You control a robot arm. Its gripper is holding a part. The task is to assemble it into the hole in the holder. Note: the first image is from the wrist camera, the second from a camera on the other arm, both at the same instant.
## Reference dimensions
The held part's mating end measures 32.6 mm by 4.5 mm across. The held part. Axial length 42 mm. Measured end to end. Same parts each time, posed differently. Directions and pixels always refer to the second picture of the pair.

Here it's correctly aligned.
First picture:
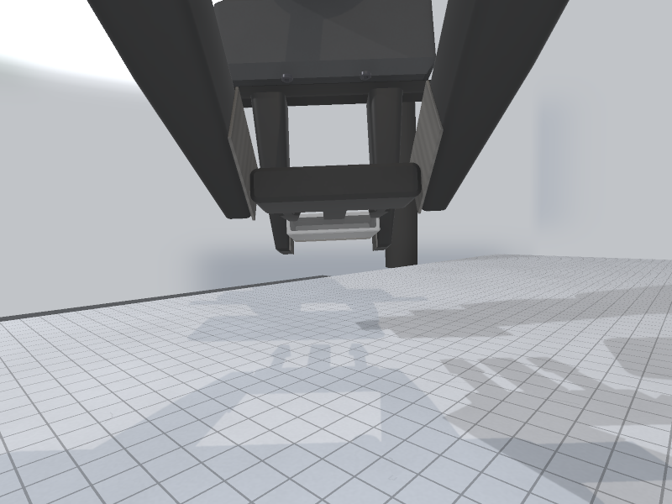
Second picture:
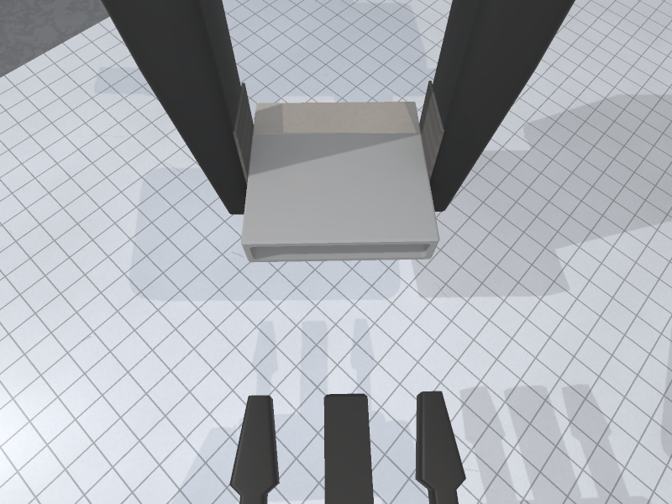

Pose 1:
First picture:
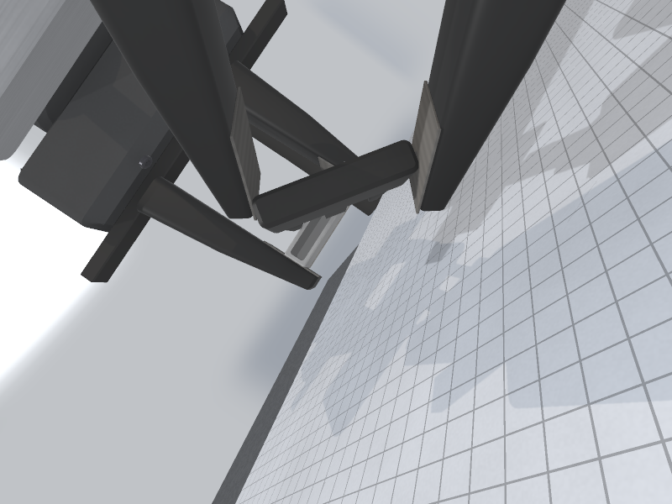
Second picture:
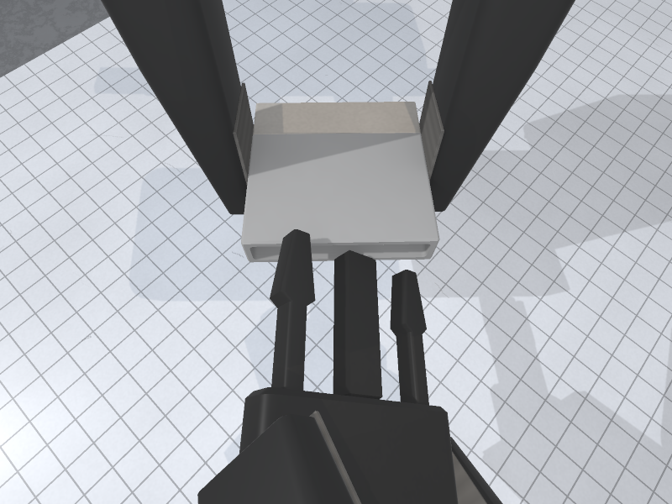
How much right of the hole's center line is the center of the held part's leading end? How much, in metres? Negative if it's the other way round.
+0.0027
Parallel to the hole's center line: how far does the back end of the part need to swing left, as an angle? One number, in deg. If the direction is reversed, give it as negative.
-2
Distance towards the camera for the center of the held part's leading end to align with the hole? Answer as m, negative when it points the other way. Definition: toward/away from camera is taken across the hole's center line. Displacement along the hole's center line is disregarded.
+0.0017
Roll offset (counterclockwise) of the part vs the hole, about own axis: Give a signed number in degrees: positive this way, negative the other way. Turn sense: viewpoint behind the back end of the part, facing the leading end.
-36
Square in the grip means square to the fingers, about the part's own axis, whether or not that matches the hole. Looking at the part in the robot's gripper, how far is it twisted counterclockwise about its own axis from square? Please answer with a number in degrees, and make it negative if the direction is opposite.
+19
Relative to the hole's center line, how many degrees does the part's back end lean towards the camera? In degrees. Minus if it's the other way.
-1
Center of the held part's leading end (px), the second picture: x=355, y=257
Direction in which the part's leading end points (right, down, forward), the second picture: [0.01, -0.88, 0.47]

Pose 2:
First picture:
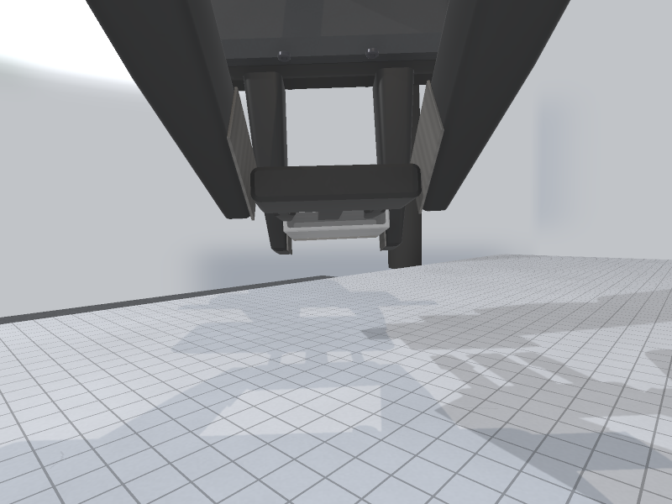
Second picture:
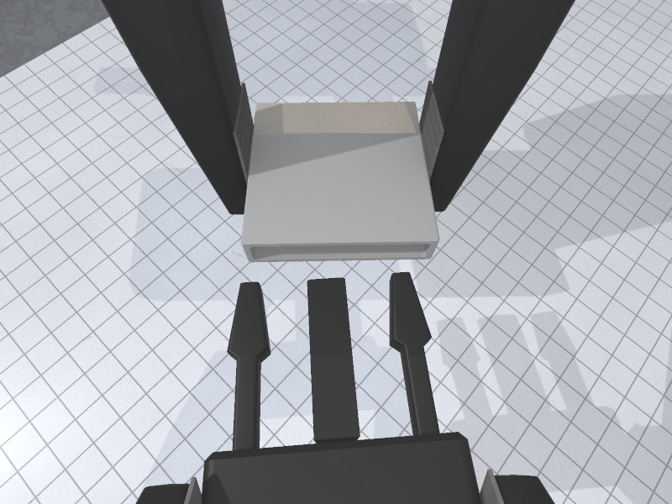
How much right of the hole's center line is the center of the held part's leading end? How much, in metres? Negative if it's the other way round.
-0.0027
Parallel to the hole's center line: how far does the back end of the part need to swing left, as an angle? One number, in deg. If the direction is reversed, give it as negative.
+3
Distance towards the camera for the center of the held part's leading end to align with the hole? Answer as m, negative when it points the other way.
-0.0010
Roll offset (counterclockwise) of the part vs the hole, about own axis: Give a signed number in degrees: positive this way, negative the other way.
0
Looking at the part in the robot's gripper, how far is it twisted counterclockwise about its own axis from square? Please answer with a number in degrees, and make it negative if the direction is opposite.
0
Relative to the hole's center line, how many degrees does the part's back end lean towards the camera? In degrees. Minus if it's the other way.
0
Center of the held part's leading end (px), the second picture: x=326, y=282
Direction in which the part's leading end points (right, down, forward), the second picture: [-0.07, -0.87, 0.49]

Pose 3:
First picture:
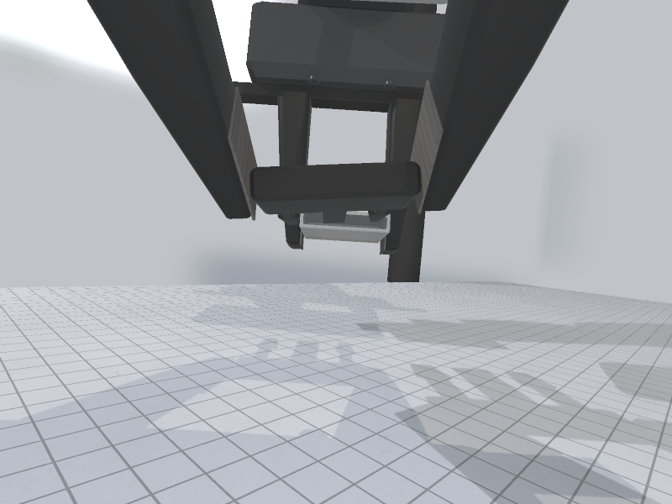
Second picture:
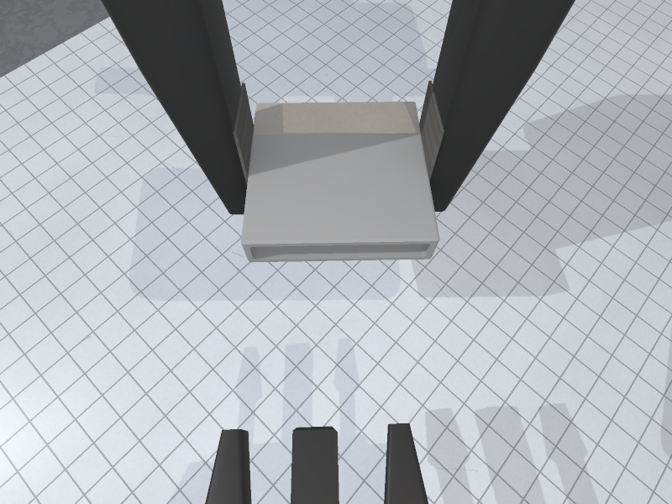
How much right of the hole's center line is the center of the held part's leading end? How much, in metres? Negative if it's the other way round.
-0.0047
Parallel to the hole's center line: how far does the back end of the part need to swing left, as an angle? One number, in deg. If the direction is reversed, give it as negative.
0
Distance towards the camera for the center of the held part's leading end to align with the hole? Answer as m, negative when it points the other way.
+0.0041
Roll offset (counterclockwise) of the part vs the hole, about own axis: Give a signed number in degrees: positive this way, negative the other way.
+6
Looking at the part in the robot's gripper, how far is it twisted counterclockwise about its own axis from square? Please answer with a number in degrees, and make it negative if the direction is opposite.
0
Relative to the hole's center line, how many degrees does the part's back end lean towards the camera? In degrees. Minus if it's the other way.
0
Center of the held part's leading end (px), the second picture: x=315, y=427
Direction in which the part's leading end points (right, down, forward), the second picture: [-0.02, -0.87, 0.49]
